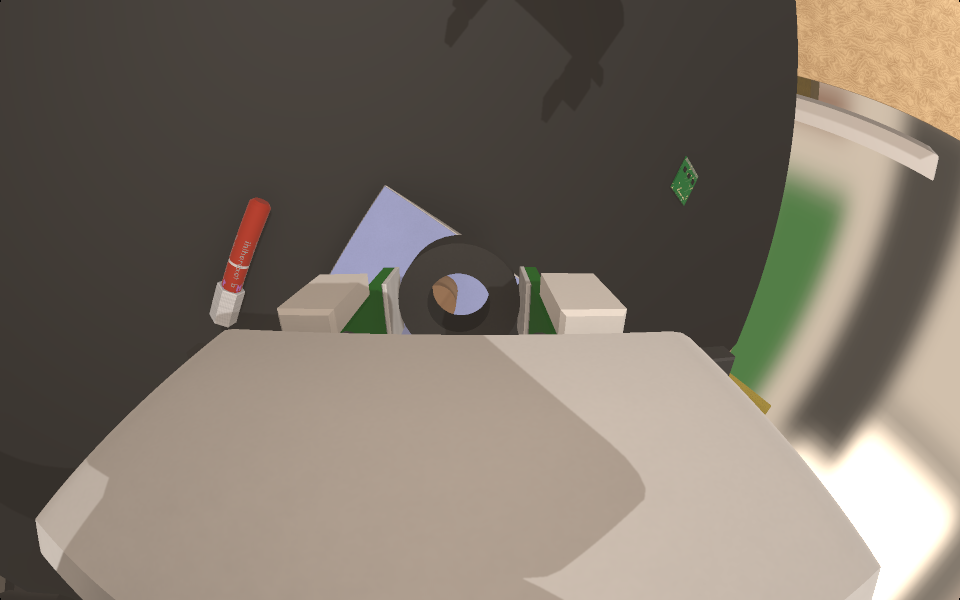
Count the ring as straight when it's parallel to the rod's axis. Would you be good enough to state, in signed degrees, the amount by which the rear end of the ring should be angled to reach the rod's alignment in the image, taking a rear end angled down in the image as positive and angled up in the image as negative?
-9°
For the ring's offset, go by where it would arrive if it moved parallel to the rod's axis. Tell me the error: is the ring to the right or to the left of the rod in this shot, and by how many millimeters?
To the right, 12.4 millimeters
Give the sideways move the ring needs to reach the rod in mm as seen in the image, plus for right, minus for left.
-12.4 mm
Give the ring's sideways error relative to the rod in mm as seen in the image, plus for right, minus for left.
+12.4 mm
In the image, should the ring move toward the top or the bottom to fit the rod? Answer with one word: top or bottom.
bottom
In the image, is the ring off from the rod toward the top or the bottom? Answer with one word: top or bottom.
top
